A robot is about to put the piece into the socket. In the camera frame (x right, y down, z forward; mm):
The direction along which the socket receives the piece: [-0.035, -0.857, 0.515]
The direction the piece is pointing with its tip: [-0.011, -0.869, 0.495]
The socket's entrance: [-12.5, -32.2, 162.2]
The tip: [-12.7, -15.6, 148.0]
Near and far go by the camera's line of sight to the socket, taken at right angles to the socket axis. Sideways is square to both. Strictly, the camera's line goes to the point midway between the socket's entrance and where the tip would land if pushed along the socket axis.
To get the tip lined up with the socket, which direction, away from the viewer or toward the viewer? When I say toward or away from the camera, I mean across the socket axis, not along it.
Away

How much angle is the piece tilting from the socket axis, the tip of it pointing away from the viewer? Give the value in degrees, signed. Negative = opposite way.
-1

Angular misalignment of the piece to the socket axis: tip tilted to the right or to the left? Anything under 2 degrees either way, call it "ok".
ok

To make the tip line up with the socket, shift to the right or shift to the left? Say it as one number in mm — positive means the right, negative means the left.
1
